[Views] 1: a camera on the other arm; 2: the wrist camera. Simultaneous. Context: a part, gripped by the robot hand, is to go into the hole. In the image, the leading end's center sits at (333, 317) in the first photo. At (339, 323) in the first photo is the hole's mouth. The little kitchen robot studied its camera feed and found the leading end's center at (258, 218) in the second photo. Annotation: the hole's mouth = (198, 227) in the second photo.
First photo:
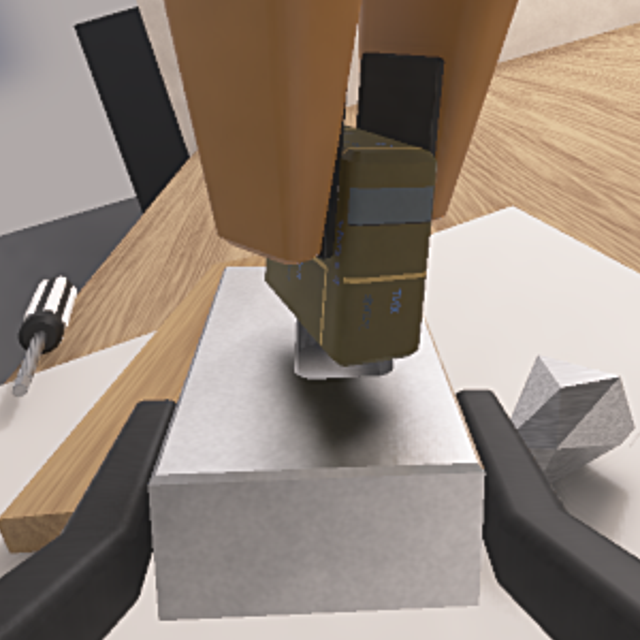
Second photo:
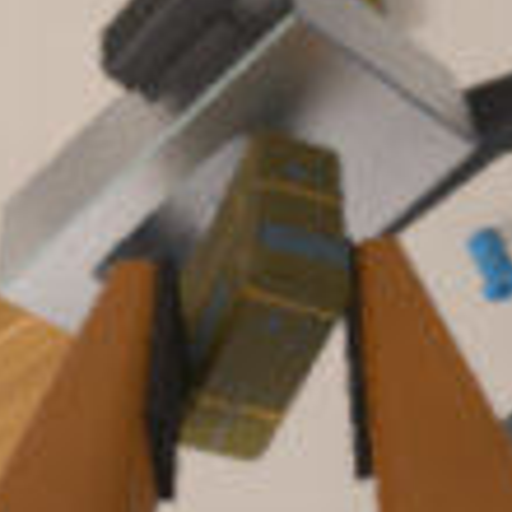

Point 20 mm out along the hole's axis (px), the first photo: (338, 192)
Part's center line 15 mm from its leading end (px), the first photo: (341, 206)
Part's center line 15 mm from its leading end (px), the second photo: (258, 310)
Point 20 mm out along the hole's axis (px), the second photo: (207, 351)
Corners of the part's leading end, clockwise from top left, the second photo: (261, 129), (334, 151), (255, 301), (185, 282)
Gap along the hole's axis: 5.5 mm
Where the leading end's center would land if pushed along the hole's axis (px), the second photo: (254, 188)
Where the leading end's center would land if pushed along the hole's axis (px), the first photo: (333, 355)

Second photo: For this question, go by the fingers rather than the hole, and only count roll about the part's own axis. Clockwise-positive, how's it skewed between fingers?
+27°

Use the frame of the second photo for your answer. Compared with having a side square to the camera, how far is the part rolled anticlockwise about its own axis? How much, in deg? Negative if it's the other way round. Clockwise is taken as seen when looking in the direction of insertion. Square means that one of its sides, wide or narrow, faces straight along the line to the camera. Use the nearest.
-21

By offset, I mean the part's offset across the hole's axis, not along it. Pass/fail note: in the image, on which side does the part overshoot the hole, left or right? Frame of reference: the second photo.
Right

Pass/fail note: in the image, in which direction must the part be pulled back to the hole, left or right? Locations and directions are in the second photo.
Left

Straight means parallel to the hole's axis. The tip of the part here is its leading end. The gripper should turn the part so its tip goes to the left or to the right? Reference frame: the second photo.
So the tip goes to the left.

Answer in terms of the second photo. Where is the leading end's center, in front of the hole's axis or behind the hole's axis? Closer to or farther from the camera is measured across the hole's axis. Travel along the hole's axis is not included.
In front

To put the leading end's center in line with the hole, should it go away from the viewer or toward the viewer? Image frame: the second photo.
Away

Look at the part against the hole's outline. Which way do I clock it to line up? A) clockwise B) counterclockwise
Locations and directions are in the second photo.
A

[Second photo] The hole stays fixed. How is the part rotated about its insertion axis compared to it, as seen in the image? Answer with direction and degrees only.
counterclockwise 22 degrees

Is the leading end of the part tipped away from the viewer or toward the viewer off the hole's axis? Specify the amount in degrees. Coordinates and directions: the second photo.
2° away

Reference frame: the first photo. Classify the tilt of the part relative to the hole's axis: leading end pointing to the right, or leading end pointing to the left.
Left
